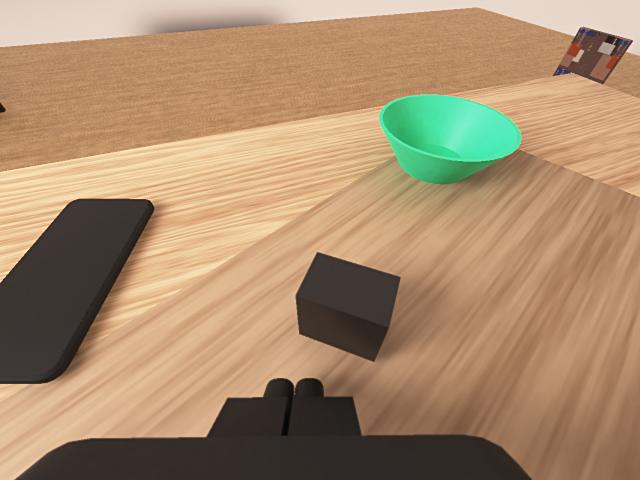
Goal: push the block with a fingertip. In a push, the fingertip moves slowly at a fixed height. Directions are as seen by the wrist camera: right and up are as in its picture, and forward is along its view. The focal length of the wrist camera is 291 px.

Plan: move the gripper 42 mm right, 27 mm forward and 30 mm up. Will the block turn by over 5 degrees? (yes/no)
yes
